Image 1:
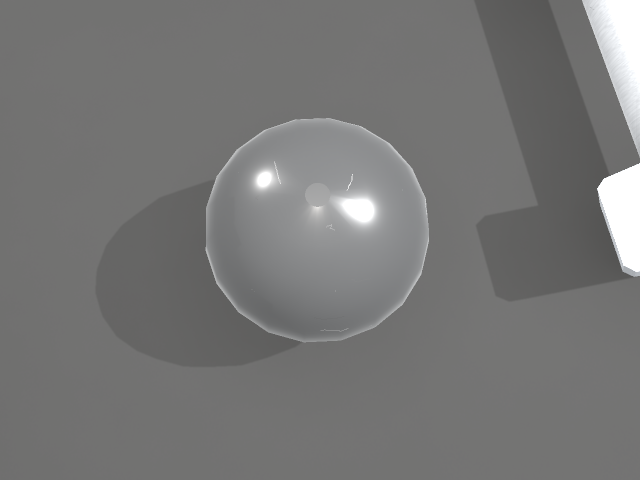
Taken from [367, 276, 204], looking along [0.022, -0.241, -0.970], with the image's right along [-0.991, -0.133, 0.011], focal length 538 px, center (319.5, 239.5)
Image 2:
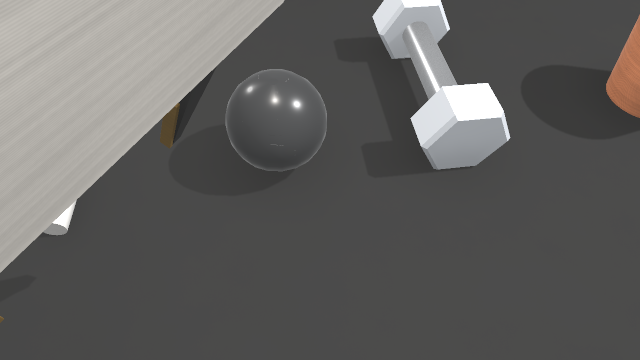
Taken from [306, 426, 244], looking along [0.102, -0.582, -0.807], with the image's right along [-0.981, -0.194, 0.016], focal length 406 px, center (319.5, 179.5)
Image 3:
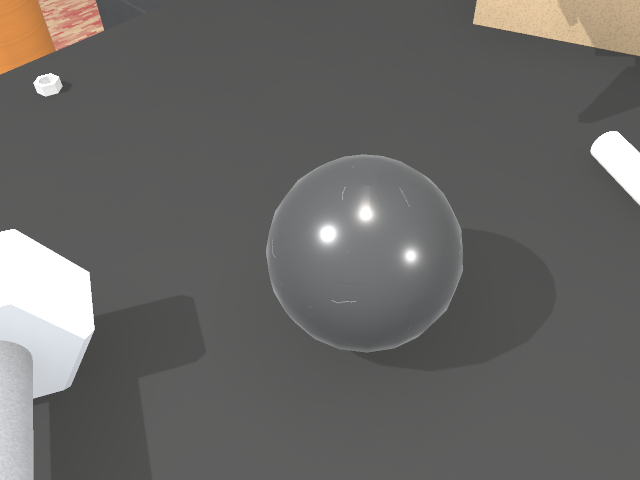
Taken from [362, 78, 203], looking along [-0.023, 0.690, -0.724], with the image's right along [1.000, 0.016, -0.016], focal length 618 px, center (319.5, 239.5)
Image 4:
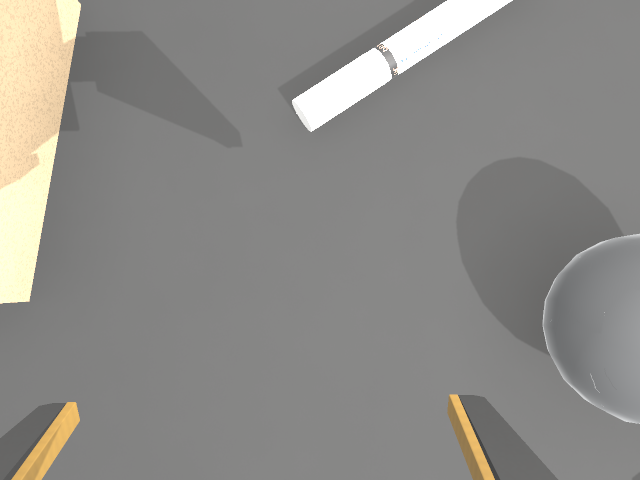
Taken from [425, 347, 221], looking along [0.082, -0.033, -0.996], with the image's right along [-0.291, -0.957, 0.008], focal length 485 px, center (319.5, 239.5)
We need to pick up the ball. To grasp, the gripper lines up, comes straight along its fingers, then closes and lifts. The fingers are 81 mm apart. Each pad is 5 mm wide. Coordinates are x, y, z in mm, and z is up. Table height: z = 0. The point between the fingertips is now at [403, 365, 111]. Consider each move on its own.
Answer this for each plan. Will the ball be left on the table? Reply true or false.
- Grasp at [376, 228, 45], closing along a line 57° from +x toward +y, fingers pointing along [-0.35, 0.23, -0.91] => false
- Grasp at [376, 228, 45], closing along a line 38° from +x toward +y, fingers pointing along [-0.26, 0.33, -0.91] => false
